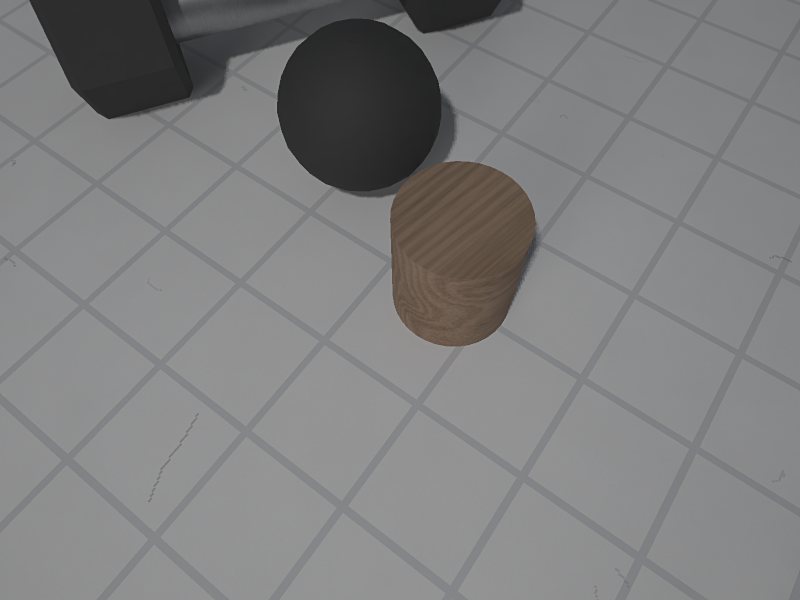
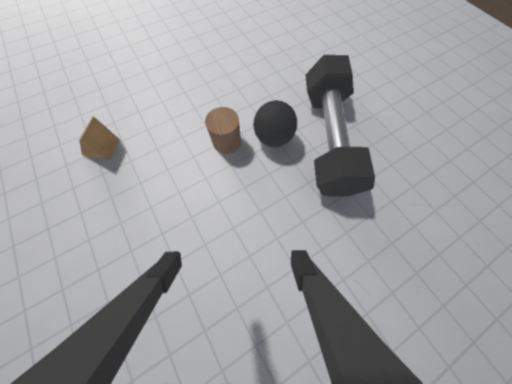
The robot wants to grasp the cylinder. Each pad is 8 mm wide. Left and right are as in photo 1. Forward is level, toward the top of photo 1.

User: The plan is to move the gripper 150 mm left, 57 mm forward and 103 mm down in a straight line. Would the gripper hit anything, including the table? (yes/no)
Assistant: yes
